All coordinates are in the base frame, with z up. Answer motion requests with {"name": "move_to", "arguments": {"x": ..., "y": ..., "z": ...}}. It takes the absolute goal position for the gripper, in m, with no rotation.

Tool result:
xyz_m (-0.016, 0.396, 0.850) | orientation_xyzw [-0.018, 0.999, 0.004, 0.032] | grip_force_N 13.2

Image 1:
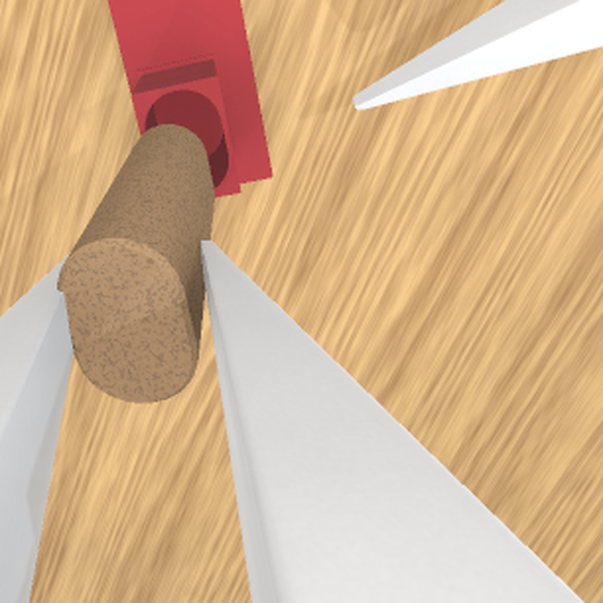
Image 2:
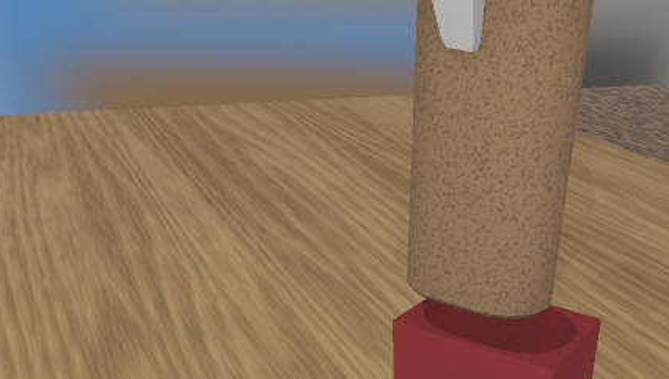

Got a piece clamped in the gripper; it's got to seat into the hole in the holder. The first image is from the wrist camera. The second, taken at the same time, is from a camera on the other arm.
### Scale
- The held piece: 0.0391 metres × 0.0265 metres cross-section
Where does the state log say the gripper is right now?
(-0.016, 0.396, 0.850)
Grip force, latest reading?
13.2 N
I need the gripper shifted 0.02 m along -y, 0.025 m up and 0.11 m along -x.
{"name": "move_to", "arguments": {"x": -0.126, "y": 0.376, "z": 0.875}}
